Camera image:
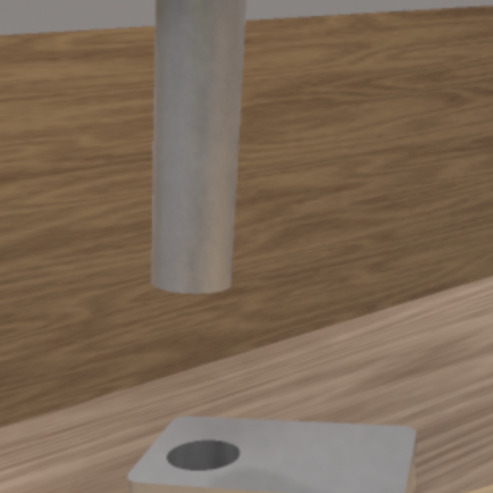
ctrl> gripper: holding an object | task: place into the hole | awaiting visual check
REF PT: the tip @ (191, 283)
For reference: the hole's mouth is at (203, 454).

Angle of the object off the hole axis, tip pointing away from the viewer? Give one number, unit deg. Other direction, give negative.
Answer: 0.8
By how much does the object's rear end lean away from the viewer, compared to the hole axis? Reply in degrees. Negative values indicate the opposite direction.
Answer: -0.8
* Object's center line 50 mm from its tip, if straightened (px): (171, 24)
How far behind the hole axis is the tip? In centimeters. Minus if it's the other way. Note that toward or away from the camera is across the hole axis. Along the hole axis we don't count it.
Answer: -0.01
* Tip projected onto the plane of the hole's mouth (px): (203, 454)
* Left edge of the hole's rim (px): (166, 457)
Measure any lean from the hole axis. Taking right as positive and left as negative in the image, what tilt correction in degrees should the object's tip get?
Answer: 6.2°
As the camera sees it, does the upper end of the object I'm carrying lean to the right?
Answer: Yes
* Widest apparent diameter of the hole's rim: 74 px
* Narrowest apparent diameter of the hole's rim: 30 px
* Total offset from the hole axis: 0.01 cm
